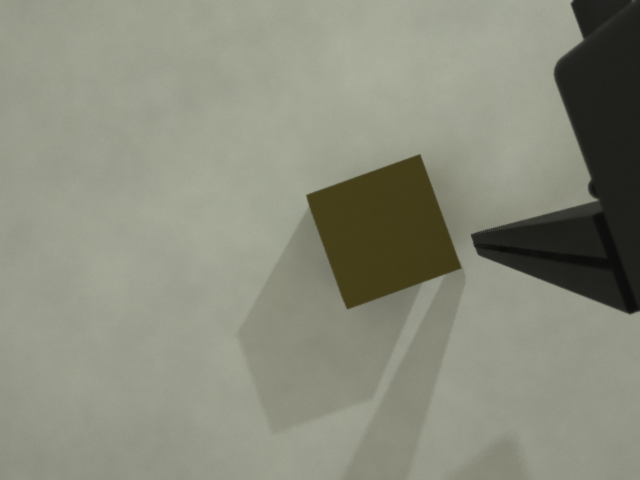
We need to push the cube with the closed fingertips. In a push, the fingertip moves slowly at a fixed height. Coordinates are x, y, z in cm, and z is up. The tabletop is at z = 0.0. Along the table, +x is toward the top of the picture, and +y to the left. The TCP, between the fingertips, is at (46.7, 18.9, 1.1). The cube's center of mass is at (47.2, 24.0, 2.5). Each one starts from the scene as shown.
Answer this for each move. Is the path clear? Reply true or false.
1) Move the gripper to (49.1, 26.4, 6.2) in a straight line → false
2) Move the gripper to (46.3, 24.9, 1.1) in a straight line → false
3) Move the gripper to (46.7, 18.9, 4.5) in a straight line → true
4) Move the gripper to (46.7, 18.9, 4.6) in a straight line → true
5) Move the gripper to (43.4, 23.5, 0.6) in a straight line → false
